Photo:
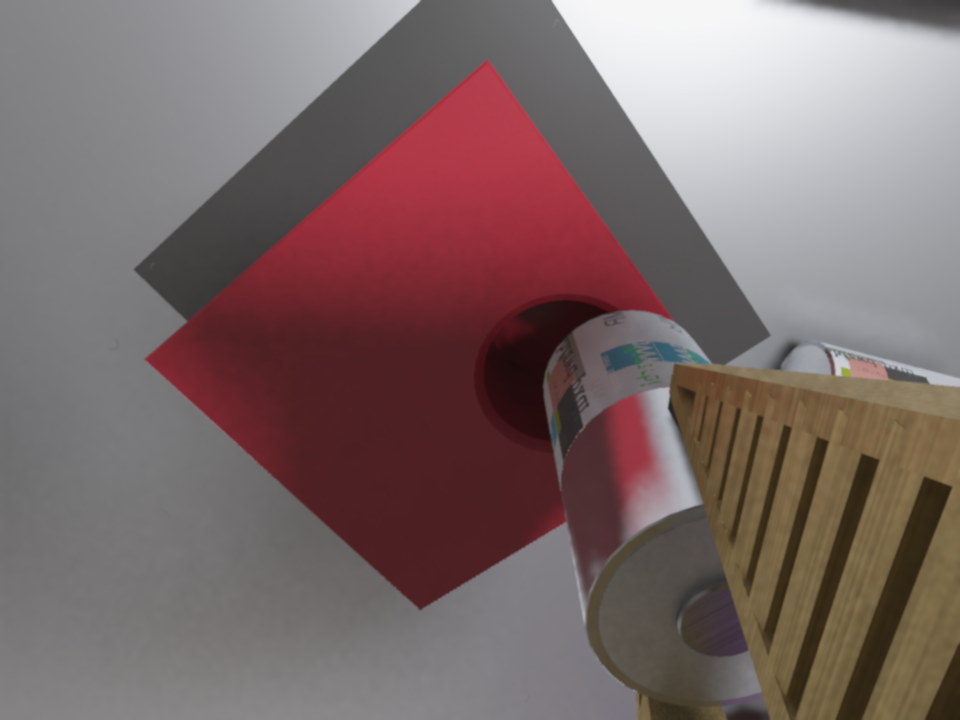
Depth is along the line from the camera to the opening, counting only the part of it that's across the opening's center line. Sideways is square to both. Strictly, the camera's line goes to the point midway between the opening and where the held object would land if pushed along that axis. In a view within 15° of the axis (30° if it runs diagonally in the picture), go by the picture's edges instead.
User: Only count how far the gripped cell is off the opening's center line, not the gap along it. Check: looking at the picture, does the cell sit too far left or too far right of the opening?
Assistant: Too far right
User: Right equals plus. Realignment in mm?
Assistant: -11 mm
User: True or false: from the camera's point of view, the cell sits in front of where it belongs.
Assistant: False
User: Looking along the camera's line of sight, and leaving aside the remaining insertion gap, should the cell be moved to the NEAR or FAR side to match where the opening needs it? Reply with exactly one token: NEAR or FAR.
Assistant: NEAR
